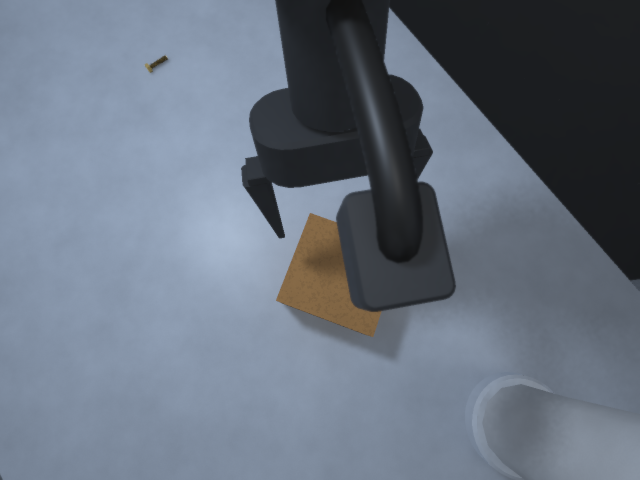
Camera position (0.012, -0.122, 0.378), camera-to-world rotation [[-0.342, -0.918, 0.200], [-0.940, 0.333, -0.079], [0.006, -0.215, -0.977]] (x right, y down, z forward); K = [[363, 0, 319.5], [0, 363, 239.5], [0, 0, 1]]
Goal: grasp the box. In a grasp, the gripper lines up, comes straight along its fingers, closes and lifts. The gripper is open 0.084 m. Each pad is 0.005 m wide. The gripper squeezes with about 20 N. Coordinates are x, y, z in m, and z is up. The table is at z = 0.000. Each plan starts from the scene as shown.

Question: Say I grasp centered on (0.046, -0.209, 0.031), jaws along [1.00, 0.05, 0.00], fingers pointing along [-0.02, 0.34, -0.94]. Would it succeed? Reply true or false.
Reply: false

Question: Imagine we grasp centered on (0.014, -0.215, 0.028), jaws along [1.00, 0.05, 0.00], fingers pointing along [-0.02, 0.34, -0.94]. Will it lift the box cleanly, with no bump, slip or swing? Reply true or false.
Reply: false

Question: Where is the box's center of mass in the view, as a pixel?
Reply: (338, 276)
